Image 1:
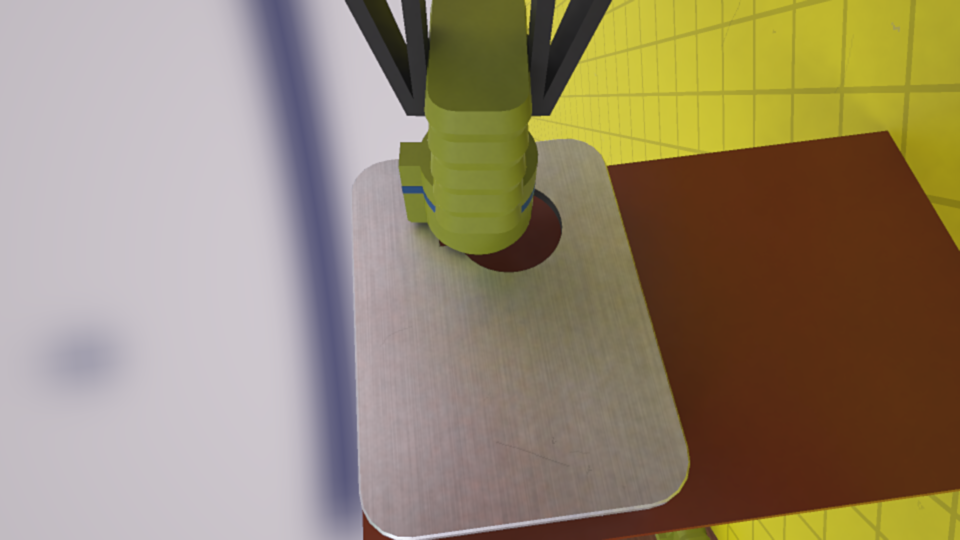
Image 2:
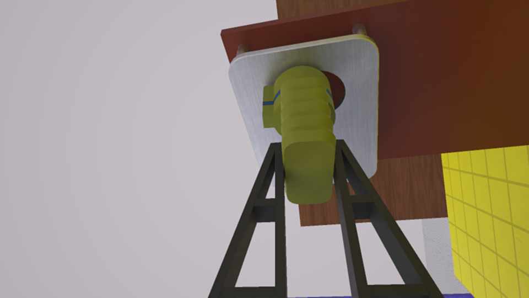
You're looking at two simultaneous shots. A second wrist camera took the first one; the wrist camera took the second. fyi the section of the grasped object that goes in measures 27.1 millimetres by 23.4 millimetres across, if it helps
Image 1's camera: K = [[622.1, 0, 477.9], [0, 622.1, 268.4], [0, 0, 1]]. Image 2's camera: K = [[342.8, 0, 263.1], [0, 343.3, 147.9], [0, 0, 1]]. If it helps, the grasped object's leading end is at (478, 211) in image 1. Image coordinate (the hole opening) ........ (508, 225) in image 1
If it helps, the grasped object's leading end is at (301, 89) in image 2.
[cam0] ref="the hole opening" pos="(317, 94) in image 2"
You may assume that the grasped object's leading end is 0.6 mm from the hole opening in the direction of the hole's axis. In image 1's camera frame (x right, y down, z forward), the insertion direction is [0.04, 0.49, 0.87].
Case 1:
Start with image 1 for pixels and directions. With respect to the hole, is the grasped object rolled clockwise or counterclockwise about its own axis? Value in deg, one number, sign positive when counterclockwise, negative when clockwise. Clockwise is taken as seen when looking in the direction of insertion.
-7
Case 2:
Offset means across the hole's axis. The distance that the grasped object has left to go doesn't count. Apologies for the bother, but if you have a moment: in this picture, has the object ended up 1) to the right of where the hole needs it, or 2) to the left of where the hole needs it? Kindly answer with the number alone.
2
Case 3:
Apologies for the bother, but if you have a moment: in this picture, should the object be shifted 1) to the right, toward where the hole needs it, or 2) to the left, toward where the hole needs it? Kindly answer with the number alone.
1
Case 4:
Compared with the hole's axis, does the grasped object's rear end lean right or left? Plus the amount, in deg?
2° right
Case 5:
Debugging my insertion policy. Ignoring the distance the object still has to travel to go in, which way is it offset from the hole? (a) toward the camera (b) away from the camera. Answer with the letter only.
b
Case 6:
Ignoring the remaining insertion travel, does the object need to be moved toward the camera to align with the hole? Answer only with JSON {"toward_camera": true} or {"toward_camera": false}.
{"toward_camera": true}
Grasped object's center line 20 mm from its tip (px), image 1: (478, 152)
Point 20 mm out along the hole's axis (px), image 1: (508, 168)
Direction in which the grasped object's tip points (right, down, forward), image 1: [0.00, 0.50, 0.87]
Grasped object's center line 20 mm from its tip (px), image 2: (304, 120)
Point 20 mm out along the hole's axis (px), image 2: (319, 126)
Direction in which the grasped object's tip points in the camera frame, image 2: [0.02, -0.71, 0.71]
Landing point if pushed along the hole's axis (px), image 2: (301, 88)
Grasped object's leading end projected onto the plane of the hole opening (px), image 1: (478, 213)
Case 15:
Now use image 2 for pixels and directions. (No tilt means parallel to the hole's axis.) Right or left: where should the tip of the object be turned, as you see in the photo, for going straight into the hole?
right
